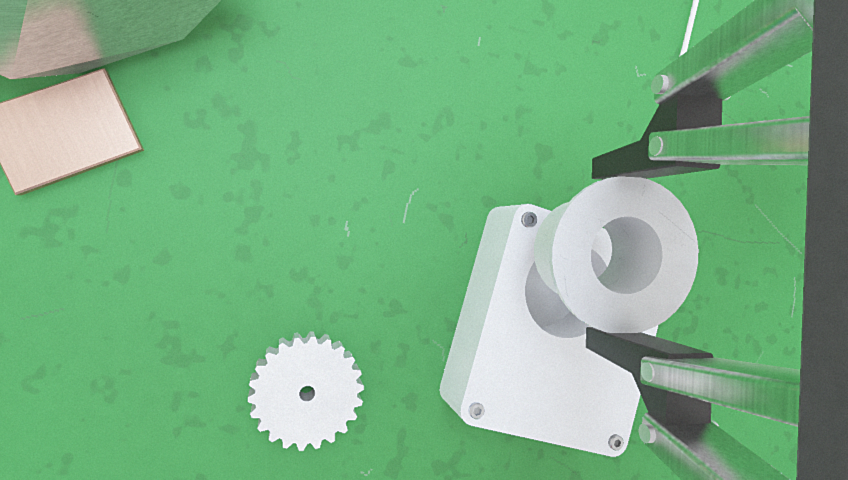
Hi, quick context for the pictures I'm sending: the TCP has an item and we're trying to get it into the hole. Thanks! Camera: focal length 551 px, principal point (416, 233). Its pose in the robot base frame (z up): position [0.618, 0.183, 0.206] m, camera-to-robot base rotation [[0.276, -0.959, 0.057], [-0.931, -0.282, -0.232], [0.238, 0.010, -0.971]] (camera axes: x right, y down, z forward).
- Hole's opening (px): (569, 290)
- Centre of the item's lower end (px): (581, 250)
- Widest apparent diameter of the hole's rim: 96 px
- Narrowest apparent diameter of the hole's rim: 86 px
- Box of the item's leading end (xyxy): [534, 200, 627, 299]
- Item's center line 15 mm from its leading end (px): (603, 252)
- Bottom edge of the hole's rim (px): (562, 337)
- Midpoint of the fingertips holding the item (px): (607, 253)
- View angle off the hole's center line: 30°
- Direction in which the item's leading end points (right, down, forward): [-0.17, -0.02, 0.99]
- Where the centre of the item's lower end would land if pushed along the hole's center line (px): (563, 248)
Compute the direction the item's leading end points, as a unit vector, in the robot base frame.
[0.03, -0.06, -1.00]
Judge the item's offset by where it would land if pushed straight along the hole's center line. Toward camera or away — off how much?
5 mm toward the camera.
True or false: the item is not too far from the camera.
True
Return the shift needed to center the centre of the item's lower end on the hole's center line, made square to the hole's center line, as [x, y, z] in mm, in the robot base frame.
[-13.7, -6.4, 0.0]
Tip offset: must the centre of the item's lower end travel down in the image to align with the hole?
Yes
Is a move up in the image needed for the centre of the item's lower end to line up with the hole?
No
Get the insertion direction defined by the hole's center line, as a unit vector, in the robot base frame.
[0.00, 0.00, -1.00]
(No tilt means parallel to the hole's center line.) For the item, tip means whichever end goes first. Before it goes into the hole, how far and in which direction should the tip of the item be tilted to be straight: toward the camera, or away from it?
4° toward the camera
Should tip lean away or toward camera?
toward
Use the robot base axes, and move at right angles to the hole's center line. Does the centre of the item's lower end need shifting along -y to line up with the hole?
Yes
